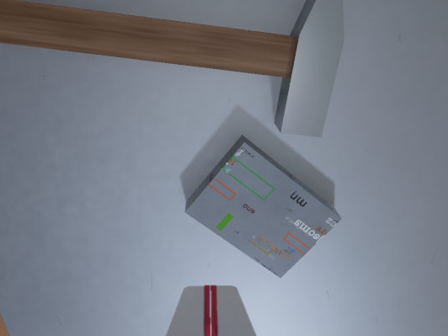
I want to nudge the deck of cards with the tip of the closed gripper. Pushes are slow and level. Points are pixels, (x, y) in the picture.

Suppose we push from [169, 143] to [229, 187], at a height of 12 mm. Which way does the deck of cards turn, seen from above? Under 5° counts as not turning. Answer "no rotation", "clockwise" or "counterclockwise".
no rotation
